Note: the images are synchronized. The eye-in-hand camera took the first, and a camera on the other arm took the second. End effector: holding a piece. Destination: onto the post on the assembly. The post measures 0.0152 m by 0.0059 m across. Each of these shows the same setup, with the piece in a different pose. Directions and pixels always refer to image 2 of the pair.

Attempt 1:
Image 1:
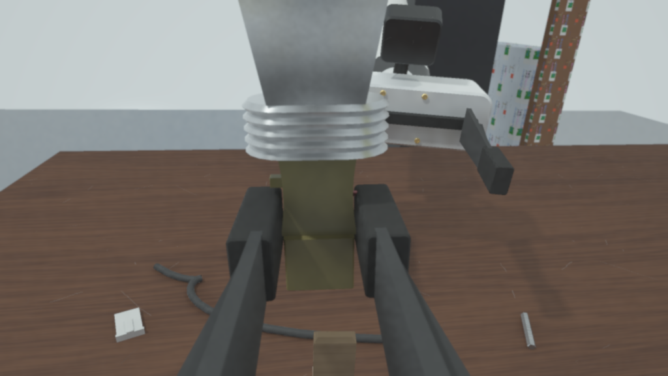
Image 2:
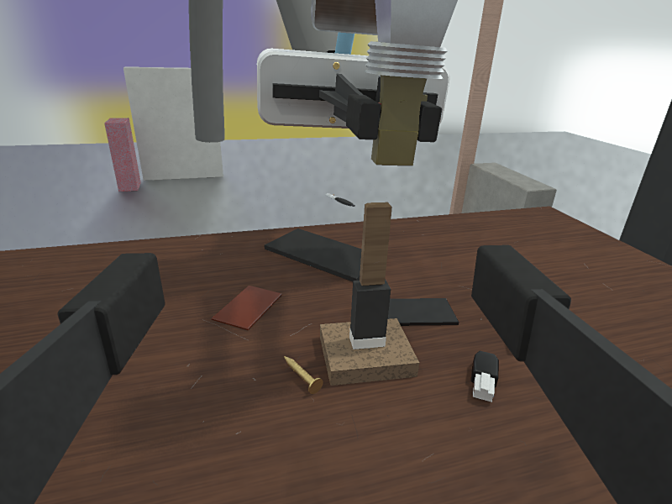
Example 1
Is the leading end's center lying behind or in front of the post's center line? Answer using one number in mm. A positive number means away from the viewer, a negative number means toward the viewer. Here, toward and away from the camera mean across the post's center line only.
2.0

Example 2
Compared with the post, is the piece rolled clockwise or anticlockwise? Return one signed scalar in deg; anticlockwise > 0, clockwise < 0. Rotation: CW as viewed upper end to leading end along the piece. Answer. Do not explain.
0

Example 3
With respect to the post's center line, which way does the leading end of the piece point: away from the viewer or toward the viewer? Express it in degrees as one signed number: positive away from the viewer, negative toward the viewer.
0

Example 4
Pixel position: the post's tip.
(378, 203)

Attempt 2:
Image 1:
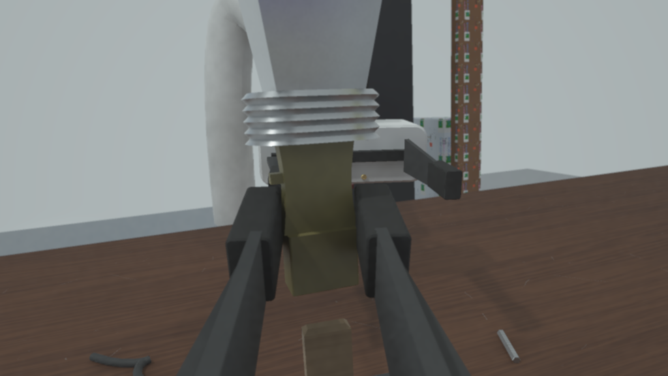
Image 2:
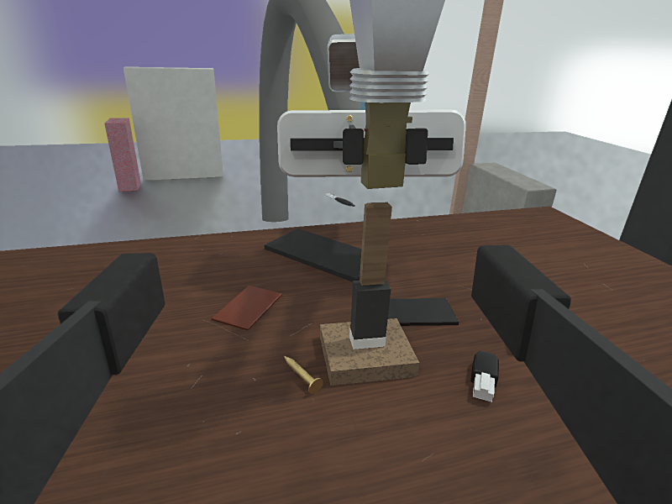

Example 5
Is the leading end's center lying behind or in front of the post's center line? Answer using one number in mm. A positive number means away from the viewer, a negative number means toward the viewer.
-3.1

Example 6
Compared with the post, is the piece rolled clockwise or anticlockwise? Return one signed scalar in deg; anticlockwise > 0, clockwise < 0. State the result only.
5

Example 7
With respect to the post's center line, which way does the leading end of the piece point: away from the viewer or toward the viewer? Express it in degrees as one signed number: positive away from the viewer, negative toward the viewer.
0

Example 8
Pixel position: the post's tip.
(378, 203)

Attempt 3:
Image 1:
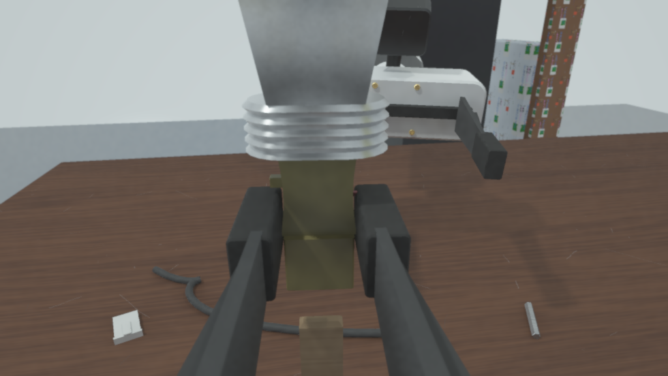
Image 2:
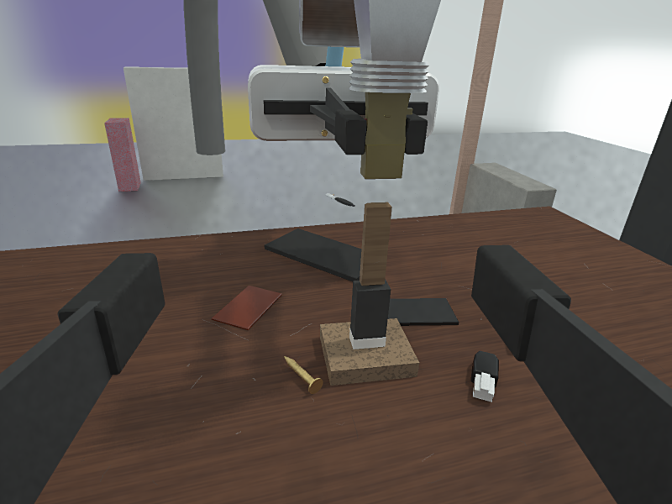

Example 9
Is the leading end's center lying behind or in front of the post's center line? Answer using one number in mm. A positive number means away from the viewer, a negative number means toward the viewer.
0.0

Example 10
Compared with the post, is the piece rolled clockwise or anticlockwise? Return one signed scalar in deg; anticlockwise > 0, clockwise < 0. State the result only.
0

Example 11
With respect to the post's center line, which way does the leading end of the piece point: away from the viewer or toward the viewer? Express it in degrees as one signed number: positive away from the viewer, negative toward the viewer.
0

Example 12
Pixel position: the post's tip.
(378, 203)

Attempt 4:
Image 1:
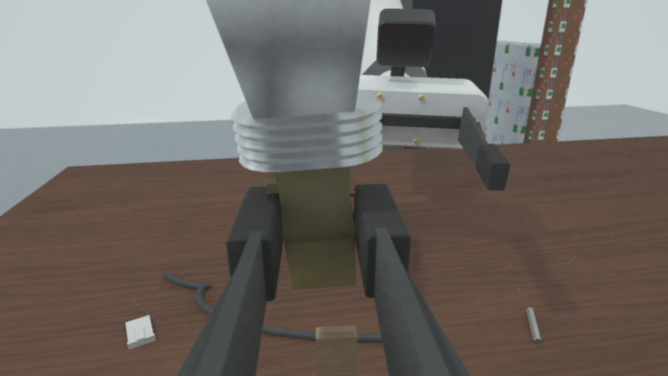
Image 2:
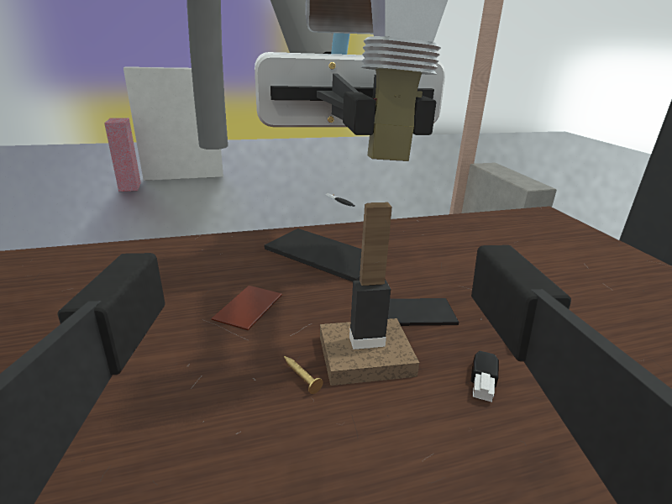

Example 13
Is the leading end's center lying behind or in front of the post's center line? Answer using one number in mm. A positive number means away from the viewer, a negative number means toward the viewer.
4.1

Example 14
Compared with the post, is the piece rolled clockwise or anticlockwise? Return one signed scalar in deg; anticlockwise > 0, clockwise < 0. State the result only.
-1

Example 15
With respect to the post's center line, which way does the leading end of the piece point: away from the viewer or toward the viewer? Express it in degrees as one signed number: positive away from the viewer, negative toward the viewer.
-6

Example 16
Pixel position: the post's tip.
(378, 203)

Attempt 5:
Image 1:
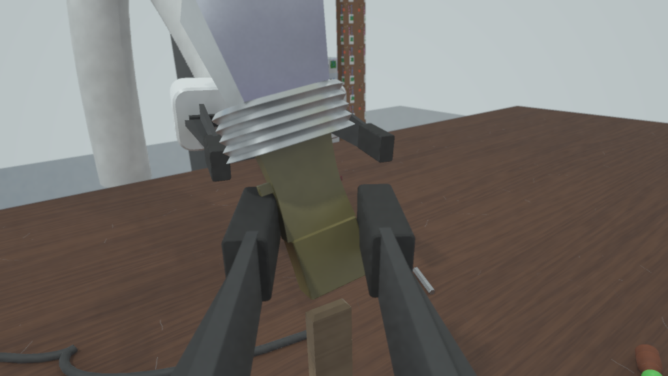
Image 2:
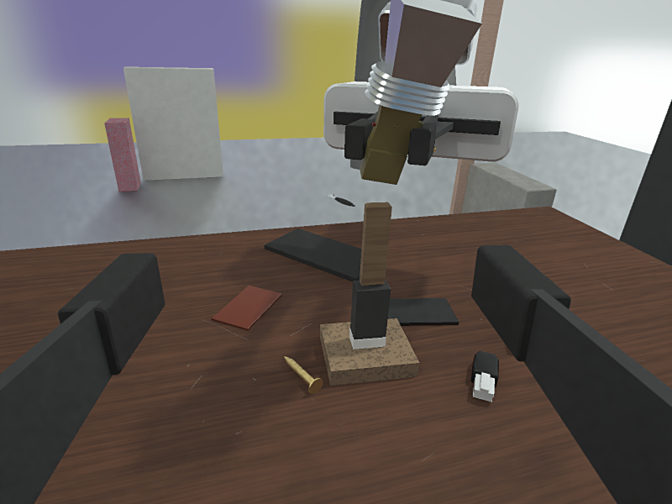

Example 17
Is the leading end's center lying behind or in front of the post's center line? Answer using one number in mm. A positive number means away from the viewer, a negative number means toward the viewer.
6.5

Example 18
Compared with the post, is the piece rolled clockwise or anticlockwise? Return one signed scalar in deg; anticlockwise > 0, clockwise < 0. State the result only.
-5

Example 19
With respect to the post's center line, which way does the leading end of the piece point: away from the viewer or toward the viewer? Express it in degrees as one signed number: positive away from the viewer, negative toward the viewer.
13

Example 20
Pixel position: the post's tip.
(378, 203)

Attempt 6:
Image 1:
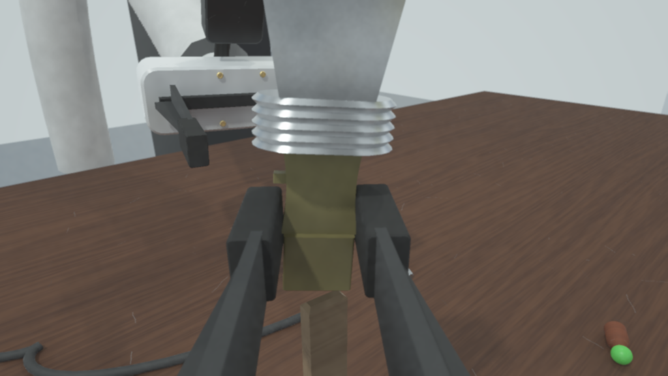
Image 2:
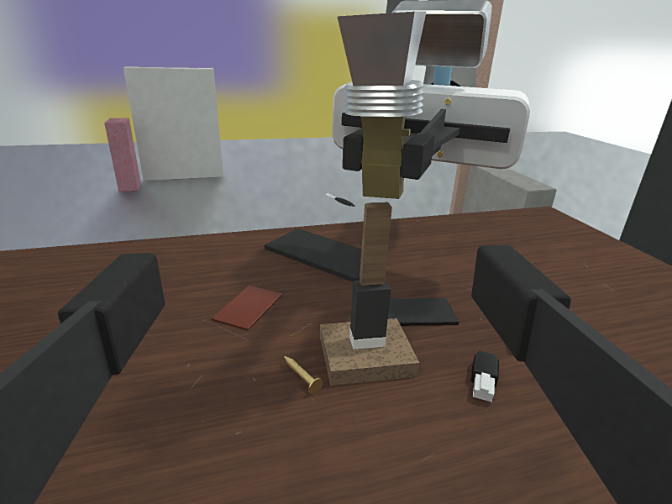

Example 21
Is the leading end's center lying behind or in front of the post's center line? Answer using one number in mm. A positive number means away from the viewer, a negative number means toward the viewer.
-1.4

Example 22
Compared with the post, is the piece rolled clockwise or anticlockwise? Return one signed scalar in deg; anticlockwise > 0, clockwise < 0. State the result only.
-29

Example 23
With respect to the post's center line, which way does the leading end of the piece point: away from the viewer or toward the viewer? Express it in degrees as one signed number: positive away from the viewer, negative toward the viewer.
3

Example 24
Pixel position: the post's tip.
(378, 203)
